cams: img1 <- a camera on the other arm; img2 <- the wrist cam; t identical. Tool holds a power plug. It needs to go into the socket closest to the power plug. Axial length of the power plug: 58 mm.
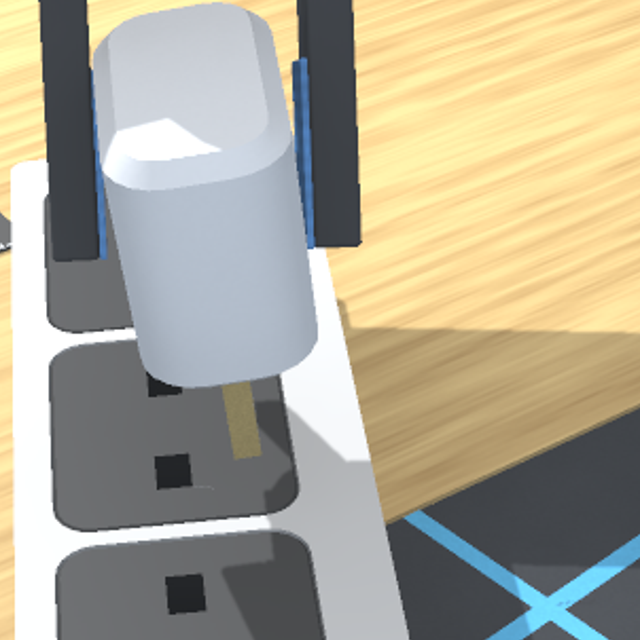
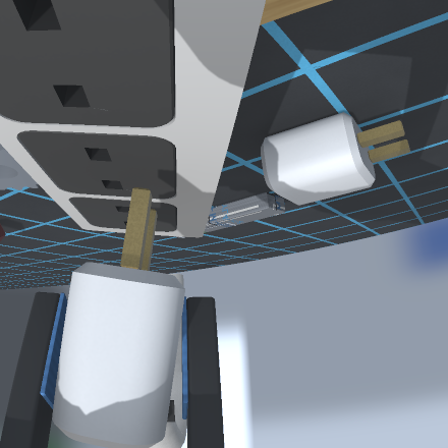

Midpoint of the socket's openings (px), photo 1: (168, 424)
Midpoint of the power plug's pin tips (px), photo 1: (239, 395)
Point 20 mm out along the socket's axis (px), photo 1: (157, 321)
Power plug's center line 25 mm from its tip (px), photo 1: (217, 267)
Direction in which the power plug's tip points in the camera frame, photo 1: [0.18, 0.74, 0.65]
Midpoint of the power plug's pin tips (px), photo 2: (146, 201)
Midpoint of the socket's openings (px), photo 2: (106, 171)
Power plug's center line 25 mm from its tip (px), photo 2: (132, 298)
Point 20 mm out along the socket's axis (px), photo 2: (97, 247)
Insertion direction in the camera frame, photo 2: [0.06, -0.92, 0.38]
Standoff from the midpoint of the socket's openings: 7 mm
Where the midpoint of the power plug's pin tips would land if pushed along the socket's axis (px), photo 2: (149, 177)
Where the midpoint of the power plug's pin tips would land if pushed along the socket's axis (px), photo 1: (241, 429)
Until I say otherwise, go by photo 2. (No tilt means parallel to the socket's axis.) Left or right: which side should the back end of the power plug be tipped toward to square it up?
Right
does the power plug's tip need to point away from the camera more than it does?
yes
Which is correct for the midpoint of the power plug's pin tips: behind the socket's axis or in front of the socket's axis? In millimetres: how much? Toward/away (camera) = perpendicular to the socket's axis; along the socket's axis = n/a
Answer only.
1 mm behind
